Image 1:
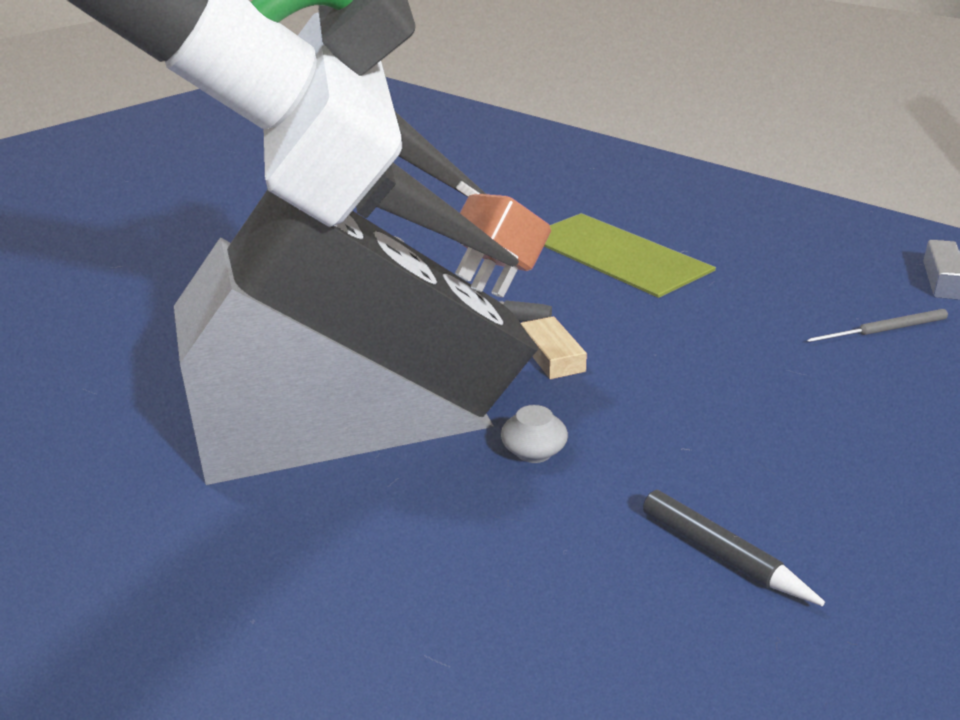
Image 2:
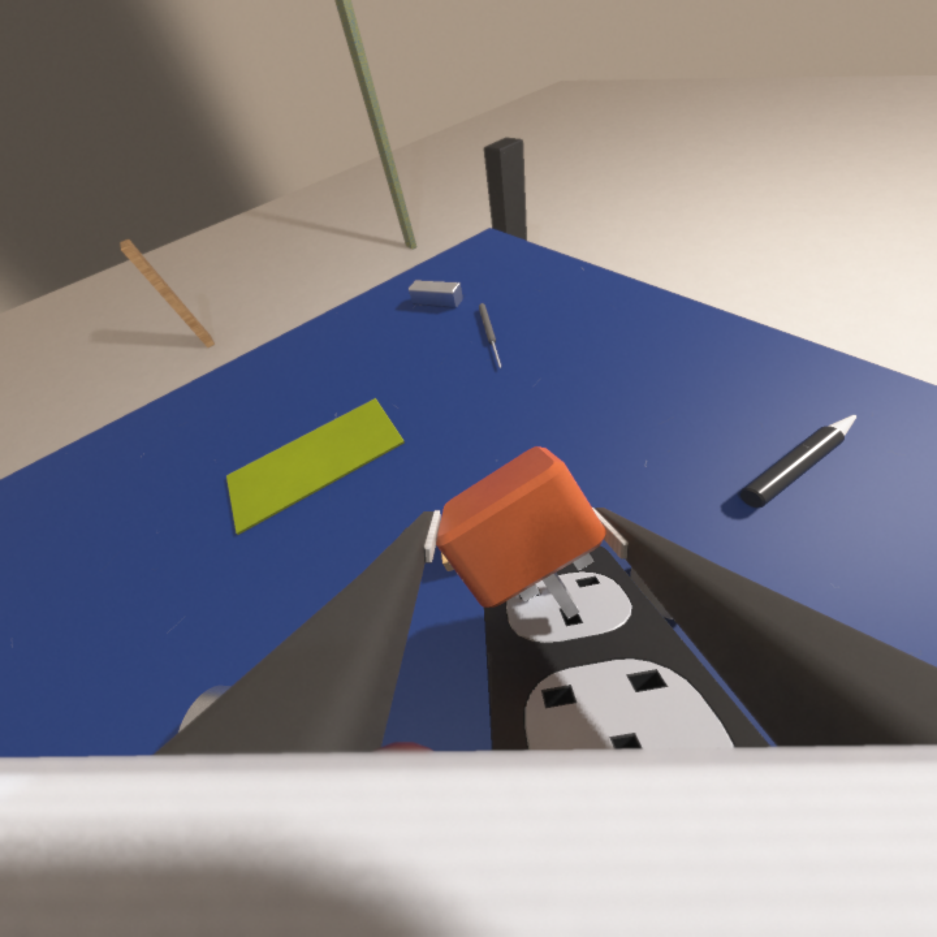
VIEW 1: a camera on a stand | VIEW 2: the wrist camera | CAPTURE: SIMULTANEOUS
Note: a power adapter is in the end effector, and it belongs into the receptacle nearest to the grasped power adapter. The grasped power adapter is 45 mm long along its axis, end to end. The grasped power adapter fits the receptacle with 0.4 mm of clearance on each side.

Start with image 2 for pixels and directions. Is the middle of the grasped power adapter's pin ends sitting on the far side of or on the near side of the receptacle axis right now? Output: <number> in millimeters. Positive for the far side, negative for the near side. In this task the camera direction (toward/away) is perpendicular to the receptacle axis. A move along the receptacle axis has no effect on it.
-5.3

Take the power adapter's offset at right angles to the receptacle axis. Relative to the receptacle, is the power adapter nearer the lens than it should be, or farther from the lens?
Nearer

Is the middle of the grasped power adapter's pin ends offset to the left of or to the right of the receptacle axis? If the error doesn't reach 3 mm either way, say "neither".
neither

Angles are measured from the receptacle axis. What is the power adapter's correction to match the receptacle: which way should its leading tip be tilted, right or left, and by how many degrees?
Left, 21 degrees

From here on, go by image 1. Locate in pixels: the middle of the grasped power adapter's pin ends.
[472, 284]

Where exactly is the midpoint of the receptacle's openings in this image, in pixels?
[473, 298]

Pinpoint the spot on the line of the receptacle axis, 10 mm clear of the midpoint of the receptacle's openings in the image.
[484, 283]

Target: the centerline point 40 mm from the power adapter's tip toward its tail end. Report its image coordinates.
[507, 217]

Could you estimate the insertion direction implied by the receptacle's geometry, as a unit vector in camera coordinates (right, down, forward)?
[-0.60, 0.76, 0.24]

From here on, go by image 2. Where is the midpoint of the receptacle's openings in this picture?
[564, 602]

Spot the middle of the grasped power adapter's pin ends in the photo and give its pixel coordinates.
[565, 594]

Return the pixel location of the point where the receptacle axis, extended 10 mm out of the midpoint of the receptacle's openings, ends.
[560, 576]

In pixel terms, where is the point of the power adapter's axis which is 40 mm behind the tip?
[499, 498]

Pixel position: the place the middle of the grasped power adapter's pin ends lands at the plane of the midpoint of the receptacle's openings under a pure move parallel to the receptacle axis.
[568, 611]

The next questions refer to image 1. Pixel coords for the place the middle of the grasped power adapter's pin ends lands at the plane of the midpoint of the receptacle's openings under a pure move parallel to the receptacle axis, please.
[465, 293]

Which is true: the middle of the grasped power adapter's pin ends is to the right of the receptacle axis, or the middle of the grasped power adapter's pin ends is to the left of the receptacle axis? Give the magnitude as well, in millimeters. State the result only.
left, 4.7 mm

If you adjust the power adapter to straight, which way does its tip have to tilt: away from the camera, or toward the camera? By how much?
Away from the camera, 18 degrees

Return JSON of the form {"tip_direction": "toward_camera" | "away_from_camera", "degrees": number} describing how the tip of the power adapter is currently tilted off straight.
{"tip_direction": "toward_camera", "degrees": 18}

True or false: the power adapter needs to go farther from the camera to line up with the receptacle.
True

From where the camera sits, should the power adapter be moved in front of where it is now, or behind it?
behind
